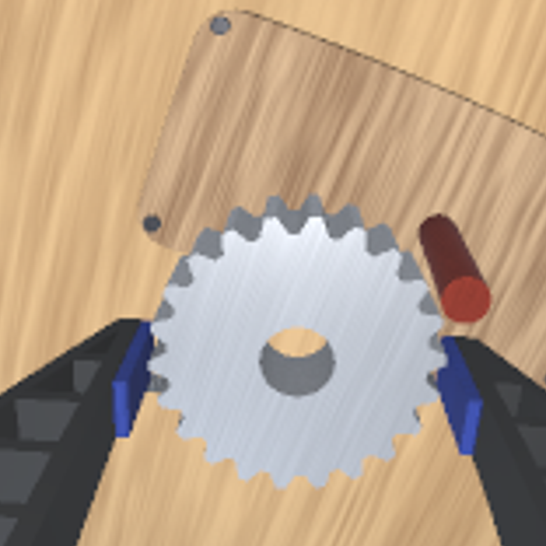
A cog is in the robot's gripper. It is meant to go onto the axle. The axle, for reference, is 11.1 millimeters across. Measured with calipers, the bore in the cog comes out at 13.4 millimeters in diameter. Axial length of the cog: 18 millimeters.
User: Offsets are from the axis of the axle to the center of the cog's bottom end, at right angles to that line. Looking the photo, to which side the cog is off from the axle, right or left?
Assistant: Left
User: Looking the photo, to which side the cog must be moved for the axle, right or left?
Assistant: Right
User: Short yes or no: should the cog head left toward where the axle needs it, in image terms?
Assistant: No
